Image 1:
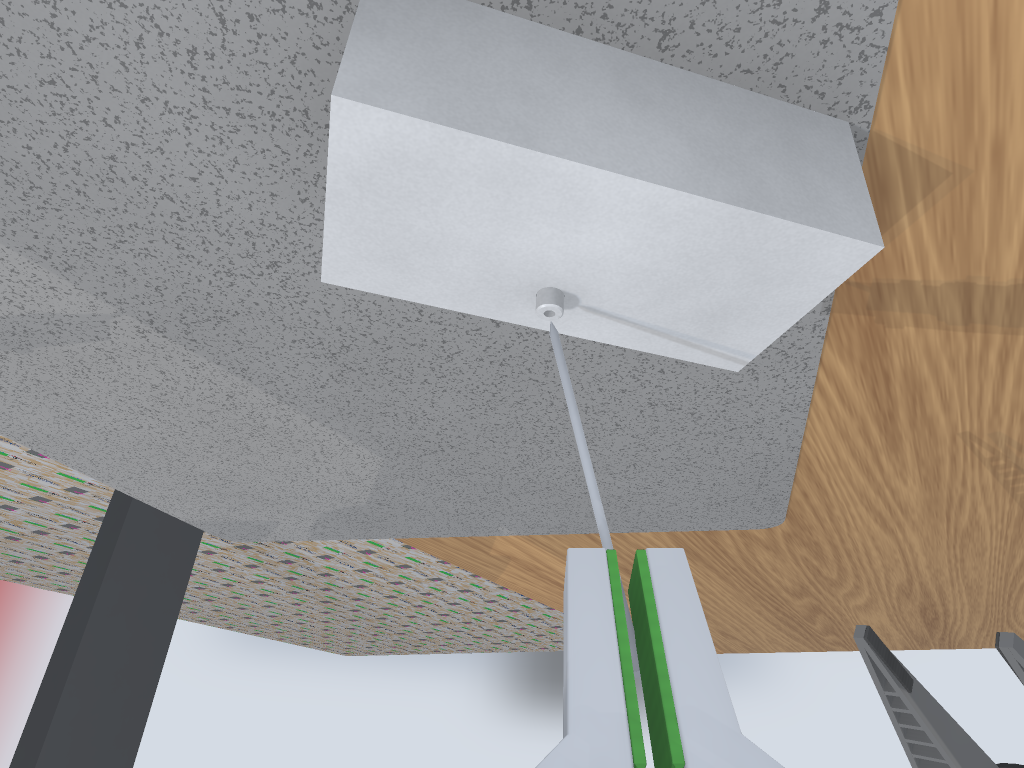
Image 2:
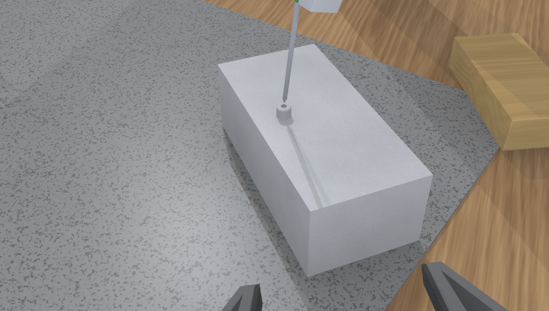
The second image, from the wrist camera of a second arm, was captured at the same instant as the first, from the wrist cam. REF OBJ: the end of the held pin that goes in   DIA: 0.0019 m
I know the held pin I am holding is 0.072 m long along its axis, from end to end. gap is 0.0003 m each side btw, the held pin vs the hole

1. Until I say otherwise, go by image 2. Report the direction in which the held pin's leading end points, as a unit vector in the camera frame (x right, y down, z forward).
[-0.07, 0.57, 0.82]
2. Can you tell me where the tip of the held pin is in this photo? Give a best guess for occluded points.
[284, 102]
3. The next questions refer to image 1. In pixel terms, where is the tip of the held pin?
[551, 321]
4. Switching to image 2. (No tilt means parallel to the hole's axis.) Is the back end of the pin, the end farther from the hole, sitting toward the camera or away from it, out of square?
Toward the camera
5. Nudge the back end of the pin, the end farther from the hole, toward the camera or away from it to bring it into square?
Away from it
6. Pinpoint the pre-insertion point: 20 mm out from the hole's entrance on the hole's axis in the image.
[284, 64]
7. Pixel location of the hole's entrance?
[283, 106]
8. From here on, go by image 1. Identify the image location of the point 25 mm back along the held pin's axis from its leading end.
[577, 427]
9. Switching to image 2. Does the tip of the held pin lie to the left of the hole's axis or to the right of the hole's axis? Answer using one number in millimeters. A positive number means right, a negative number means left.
0
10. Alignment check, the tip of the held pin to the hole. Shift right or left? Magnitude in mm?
0 mm
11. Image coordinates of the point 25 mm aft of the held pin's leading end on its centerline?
[289, 60]
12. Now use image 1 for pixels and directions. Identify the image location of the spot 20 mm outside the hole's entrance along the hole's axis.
[546, 393]
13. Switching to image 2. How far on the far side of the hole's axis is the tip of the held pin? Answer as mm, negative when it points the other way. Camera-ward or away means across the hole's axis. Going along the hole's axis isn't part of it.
0
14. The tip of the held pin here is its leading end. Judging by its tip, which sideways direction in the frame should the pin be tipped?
Right
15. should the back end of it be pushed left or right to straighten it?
left
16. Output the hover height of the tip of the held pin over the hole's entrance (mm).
2
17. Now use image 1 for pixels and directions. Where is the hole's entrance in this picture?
[549, 313]
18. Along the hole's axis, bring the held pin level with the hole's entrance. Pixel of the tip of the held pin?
[551, 314]
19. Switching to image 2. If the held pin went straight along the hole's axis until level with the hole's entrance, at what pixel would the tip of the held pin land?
[284, 106]
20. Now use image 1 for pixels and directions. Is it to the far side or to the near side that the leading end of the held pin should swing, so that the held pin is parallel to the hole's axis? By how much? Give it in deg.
6.0 degrees to the far side
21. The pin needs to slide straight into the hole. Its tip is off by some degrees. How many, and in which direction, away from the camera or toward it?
6.0 degrees, toward the camera.
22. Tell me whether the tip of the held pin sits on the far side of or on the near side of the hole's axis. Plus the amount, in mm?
0 mm
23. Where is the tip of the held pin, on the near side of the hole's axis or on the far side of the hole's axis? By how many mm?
0 mm
